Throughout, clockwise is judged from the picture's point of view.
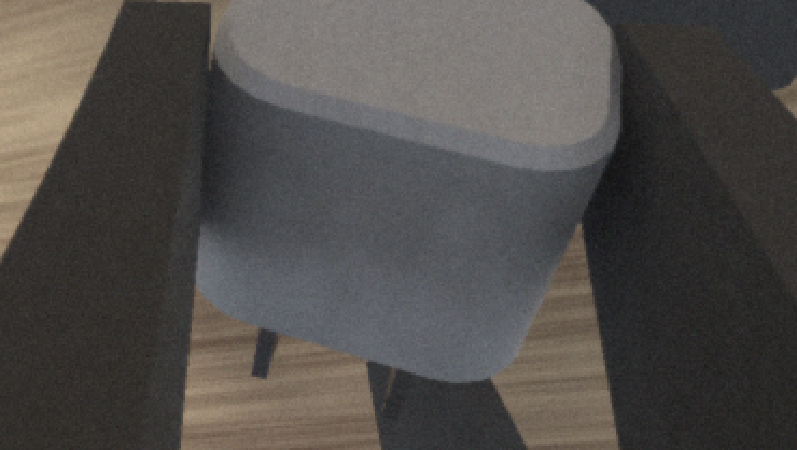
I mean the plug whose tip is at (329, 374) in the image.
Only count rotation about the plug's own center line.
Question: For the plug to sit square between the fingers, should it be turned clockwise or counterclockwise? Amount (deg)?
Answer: counterclockwise, 13°
